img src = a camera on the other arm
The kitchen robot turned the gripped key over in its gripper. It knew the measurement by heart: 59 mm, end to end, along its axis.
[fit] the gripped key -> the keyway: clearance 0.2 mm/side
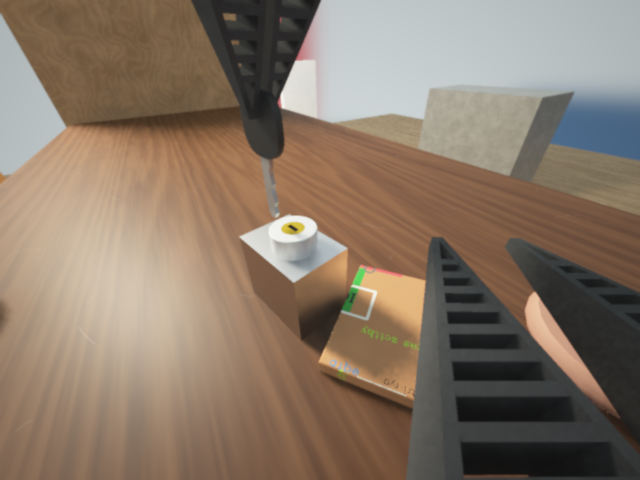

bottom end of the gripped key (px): (275, 216)
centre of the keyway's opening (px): (293, 227)
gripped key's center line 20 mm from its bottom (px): (270, 180)
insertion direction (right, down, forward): [0.03, 0.81, 0.58]
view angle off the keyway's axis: 57°
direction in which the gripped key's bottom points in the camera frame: [0.03, 0.81, 0.58]
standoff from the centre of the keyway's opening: 6.4 mm
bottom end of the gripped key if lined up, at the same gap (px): (291, 217)
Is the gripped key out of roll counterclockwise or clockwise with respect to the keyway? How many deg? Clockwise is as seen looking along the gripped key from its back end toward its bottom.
Can't tell exactly from this view: somewhere between 22° clockwise and 11° counterclockwise. I'd look again from closer, or from another side.
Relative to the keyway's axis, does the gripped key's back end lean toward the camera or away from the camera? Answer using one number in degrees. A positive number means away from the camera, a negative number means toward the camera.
0
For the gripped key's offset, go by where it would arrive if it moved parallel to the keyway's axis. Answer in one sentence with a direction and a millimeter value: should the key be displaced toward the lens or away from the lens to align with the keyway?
It should be displaced 3.6 mm toward the lens.
